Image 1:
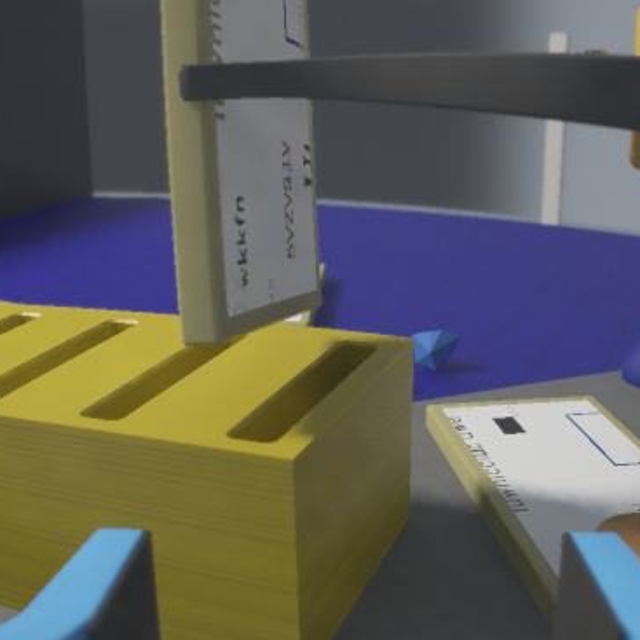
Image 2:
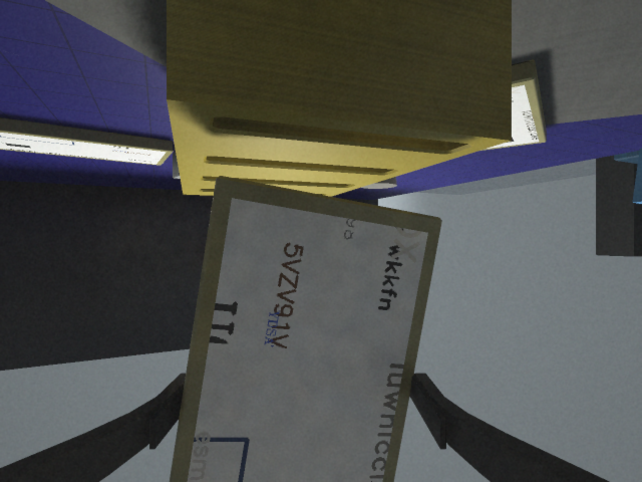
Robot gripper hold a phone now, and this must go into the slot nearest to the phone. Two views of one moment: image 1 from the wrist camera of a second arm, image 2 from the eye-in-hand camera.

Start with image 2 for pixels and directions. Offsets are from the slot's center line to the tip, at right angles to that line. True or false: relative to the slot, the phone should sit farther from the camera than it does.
False
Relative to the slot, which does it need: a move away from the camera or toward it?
toward
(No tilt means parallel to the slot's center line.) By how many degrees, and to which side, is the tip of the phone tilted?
10° to the right
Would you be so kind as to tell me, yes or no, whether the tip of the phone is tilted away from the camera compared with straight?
No
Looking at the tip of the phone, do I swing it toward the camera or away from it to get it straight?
Away
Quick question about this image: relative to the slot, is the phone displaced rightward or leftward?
It's displaced leftward.
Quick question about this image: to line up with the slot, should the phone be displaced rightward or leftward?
It should be displaced rightward.
